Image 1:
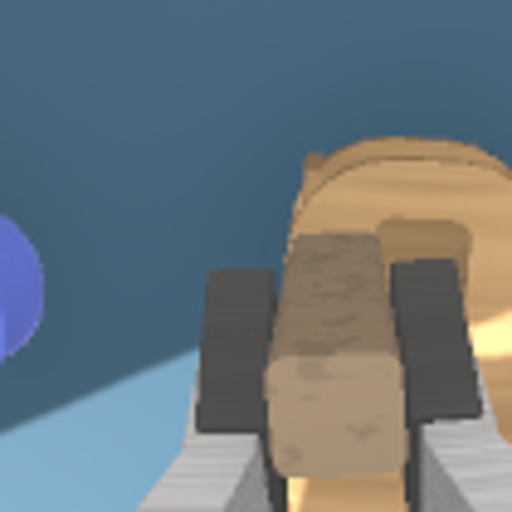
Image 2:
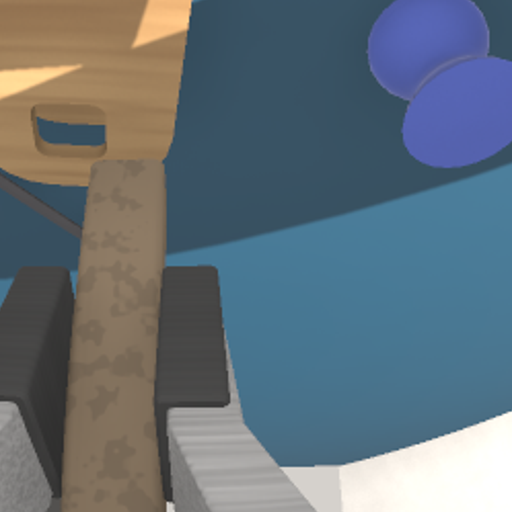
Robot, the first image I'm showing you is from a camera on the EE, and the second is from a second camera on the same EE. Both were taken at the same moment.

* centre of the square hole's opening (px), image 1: (420, 265)
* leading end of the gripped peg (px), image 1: (336, 275)
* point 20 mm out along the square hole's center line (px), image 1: (430, 300)
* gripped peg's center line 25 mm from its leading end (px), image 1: (336, 321)
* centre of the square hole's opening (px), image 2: (69, 132)
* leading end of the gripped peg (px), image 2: (129, 183)
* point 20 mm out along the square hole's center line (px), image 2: (53, 208)
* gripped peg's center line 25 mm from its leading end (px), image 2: (122, 302)
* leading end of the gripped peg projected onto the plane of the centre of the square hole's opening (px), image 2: (133, 138)
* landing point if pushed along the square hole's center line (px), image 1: (336, 255)

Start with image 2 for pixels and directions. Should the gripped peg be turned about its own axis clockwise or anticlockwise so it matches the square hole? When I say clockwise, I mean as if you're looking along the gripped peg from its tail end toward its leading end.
clockwise

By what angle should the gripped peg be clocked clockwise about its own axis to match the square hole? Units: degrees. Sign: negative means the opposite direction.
7.1

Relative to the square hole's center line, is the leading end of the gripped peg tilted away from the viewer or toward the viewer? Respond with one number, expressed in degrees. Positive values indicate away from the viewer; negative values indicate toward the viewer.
-1.5
